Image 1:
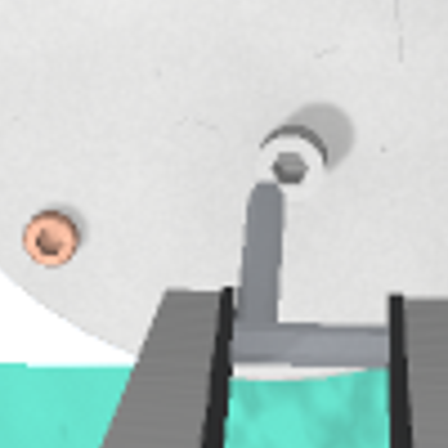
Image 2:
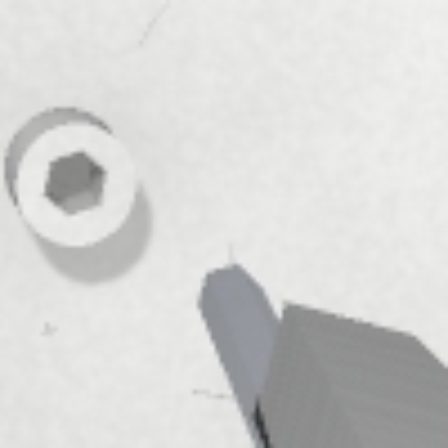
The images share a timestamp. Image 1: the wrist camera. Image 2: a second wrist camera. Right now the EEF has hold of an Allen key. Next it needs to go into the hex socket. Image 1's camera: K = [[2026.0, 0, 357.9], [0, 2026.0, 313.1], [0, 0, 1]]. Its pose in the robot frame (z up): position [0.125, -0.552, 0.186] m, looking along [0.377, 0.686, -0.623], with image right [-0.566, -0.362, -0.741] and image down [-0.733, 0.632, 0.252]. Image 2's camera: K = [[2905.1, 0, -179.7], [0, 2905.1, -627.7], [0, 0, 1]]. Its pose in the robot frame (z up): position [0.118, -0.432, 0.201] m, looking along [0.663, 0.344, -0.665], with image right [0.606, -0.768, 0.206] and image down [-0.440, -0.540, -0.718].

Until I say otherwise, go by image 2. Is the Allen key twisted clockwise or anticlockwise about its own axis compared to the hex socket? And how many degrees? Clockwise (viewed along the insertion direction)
3° clockwise

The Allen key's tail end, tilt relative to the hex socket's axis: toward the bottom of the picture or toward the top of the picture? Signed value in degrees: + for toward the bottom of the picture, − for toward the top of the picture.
2

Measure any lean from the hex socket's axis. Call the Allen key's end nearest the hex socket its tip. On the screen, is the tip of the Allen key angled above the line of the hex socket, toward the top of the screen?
Yes

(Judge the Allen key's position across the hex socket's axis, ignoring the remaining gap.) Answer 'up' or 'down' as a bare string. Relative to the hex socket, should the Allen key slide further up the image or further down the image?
up

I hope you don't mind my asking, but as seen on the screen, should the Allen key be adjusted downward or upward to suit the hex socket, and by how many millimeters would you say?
Upward, 1 mm

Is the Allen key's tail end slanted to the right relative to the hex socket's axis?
No

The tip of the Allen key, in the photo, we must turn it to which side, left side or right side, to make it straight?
left
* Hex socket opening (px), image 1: [290, 169]
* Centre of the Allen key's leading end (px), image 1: [267, 195]
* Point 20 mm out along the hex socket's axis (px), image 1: [272, 228]
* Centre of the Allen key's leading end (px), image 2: [229, 294]
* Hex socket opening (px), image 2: [76, 184]
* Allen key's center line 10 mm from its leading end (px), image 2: [257, 358]
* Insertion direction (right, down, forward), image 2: [-0.10, 0.04, 0.99]
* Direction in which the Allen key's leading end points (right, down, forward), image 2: [0.00, 0.00, 1.00]
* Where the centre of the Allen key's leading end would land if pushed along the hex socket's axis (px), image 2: [142, 194]
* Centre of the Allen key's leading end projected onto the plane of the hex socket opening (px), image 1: [287, 131]
